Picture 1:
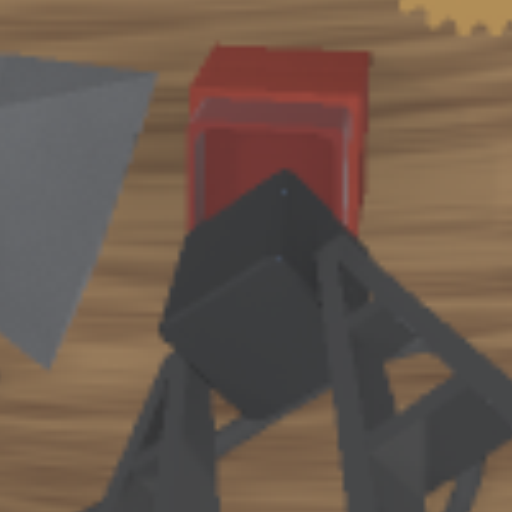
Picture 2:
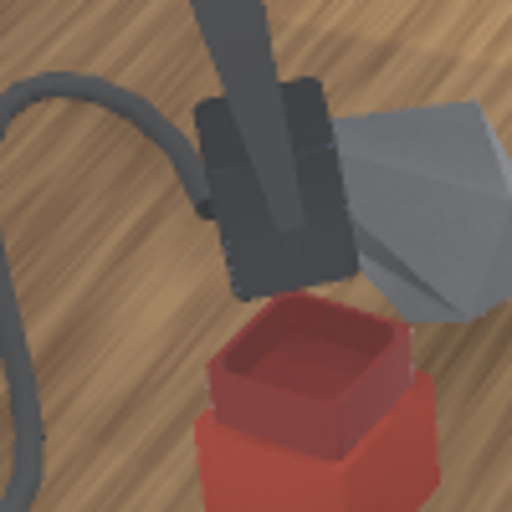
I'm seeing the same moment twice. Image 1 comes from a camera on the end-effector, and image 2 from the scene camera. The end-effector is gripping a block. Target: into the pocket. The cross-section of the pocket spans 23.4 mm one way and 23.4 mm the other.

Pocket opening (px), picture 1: (264, 195)
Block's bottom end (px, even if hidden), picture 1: (277, 247)
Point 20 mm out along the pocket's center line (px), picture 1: (245, 247)
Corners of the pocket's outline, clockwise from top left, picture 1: (194, 126), (337, 135), (332, 260), (194, 250)
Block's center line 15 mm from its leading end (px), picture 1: (270, 301)
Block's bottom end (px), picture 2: (290, 254)
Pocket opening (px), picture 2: (308, 347)
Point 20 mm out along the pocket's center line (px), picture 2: (299, 249)
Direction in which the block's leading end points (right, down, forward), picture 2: [0.17, 0.71, 0.69]
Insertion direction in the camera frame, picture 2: [0.08, 0.73, 0.68]
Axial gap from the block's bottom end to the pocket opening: 23.2 mm
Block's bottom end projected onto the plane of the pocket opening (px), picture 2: (302, 368)
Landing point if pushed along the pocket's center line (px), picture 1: (296, 185)
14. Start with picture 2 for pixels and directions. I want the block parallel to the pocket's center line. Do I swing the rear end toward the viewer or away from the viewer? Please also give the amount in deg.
1° away
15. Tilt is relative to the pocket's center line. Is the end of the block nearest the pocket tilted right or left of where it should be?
right
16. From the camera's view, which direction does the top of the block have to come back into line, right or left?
Right
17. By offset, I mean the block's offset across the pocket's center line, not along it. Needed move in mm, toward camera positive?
-5.6 mm
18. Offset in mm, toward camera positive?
5.6 mm
